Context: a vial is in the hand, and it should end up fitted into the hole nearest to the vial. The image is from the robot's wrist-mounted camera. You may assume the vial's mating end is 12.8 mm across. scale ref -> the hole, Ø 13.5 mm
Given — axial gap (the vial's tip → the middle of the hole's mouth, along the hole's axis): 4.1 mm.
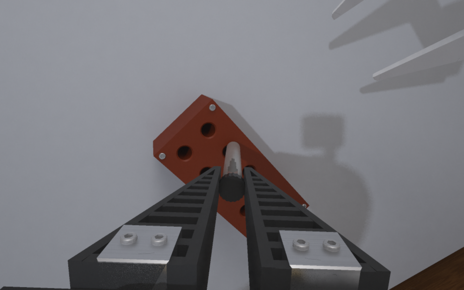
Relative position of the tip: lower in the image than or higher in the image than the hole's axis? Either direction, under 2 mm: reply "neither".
higher
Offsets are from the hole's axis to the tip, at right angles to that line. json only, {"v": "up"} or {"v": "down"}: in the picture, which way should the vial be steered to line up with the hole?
{"v": "down"}
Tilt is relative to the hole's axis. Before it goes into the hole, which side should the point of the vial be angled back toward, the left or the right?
It should be angled back toward the left.
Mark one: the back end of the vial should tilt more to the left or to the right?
right
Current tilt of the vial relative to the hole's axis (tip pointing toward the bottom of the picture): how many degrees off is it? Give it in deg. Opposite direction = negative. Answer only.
3
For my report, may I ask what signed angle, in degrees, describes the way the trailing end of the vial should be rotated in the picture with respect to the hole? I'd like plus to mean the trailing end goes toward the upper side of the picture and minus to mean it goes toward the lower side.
-3°
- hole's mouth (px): (229, 152)
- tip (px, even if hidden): (233, 147)
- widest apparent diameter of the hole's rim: 14 px
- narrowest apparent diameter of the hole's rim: 13 px
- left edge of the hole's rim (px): (223, 152)
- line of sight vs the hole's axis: 22°
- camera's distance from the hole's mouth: 27.0 cm
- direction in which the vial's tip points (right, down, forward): [0.01, -0.20, 0.98]
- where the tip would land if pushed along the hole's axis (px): (232, 146)
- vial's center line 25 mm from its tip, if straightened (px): (241, 155)
